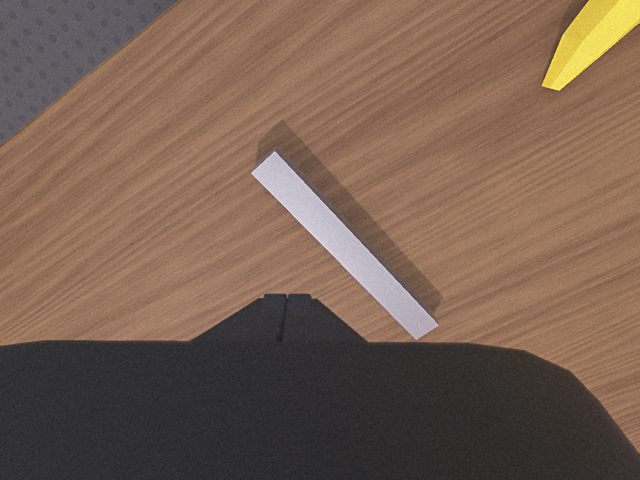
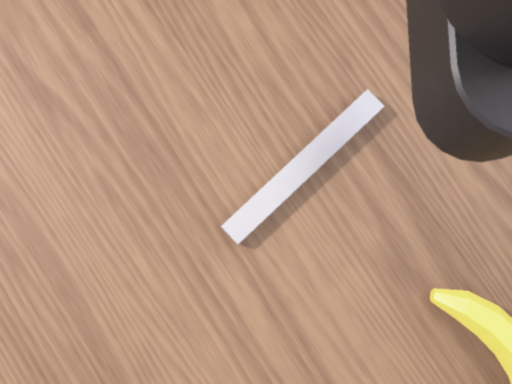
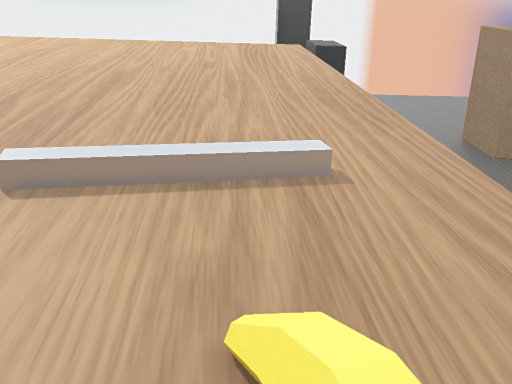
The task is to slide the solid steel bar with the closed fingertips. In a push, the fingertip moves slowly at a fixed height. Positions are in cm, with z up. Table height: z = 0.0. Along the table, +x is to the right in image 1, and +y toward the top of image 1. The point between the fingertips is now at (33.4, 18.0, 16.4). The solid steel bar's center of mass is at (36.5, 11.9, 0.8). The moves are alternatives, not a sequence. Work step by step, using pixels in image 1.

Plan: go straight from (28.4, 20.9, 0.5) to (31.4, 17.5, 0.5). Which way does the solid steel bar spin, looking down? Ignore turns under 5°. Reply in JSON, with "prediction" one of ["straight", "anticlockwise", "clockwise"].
Center of mass: (352, 250)
Path: (225, 115) to (277, 170)
The line of the push goes through the center of mass.
That leaves almost no lever to turn it.
Answer: {"prediction": "straight"}

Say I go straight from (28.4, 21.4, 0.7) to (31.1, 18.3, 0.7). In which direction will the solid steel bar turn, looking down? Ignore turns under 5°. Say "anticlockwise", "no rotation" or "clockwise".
Center of mass: (352, 250)
Path: (222, 109) to (271, 159)
Looking along the push, its line passes 0.3 cm left of the center of mass.
That leaves almost no lever to turn it.
Answer: no rotation
